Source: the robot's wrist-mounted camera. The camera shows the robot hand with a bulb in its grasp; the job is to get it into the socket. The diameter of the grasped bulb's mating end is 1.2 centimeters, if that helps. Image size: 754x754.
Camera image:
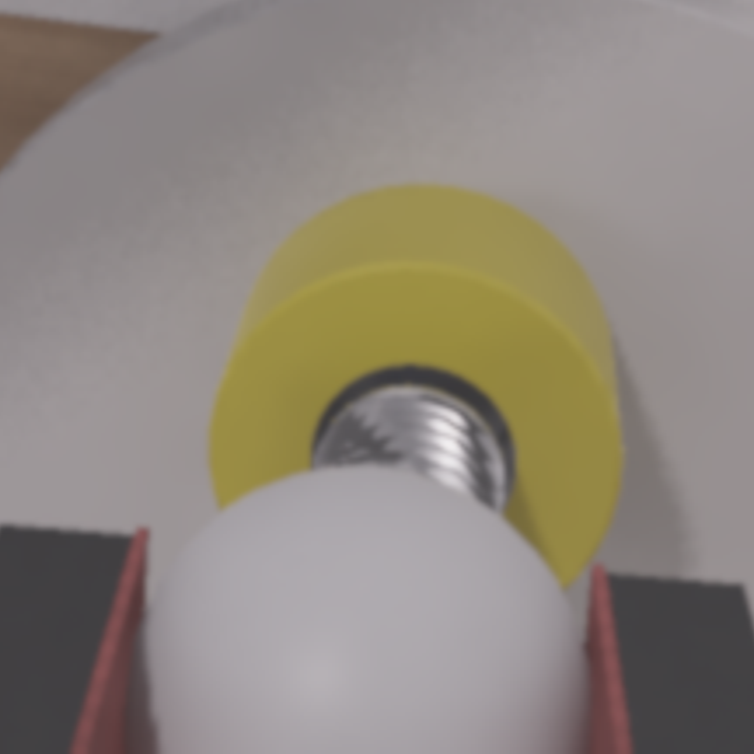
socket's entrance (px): (413, 460)
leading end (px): (411, 471)
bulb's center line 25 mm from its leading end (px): (361, 694)
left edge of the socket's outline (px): (310, 447)
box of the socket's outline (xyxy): [310, 364, 516, 555]
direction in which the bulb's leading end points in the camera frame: [0.12, -0.21, 0.97]
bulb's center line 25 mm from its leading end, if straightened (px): (385, 694)
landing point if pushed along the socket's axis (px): (413, 456)

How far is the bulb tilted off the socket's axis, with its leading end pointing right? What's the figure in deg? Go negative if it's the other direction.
+3

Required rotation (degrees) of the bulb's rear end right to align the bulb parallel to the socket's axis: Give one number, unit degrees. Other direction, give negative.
+3

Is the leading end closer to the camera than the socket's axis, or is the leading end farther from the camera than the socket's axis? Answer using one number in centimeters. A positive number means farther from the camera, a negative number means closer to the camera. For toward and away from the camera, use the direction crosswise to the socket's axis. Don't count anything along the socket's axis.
-0.03

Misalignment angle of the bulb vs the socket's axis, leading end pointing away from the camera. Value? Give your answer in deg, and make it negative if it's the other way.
0
